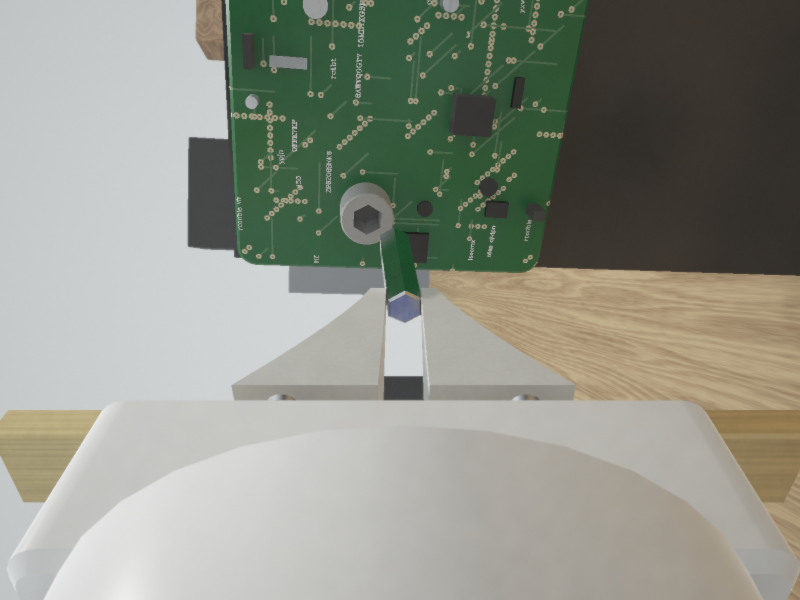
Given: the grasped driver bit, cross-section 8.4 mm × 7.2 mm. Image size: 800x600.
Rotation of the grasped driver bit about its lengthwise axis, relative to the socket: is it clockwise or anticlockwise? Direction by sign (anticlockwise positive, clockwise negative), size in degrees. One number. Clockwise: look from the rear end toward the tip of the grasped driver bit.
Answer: 5
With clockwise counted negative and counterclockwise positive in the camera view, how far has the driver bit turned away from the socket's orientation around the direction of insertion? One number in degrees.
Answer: +5°
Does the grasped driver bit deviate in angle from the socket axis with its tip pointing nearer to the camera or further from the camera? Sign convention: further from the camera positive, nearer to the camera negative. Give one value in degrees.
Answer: -5
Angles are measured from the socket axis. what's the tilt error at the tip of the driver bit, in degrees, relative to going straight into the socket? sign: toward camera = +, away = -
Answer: +5°
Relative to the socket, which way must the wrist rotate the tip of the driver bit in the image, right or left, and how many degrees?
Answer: Left, 2 degrees
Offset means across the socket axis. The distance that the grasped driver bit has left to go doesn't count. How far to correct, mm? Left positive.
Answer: 5.7 mm
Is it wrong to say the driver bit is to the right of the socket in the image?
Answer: No
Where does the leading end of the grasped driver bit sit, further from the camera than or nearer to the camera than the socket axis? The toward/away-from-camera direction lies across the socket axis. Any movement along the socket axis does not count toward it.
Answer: Further
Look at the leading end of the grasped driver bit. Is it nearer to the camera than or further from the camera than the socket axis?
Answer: Further
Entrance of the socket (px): (367, 219)
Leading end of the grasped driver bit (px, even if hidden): (393, 241)
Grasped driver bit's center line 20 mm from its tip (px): (400, 280)
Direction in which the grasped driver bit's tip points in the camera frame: [-0.09, -0.54, 0.84]
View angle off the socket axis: 19°
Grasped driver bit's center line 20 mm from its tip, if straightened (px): (401, 272)
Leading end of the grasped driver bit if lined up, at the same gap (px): (369, 235)
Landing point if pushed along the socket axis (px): (389, 225)
